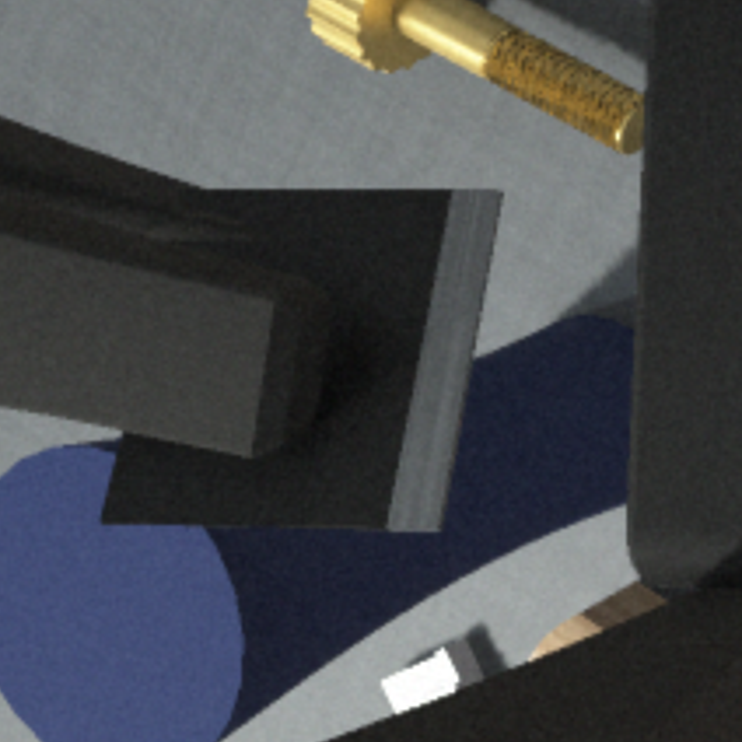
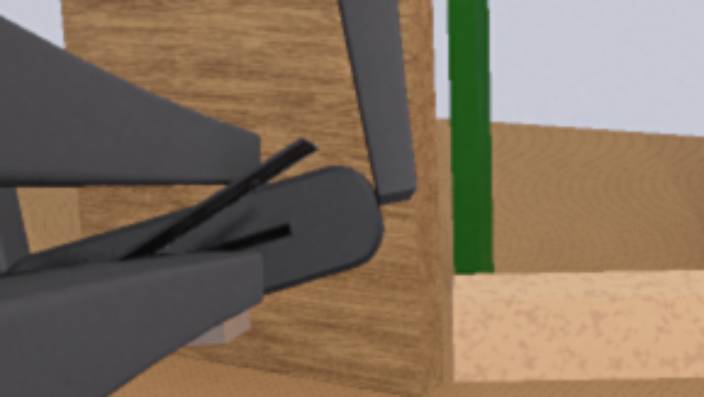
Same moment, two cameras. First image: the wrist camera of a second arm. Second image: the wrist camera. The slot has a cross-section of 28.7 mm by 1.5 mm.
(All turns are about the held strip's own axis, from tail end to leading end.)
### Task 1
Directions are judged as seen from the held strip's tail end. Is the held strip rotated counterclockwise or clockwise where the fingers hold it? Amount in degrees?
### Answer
counterclockwise, 32 deg
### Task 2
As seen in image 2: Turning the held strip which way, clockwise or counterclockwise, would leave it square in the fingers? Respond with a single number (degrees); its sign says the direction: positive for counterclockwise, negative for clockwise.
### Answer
-32
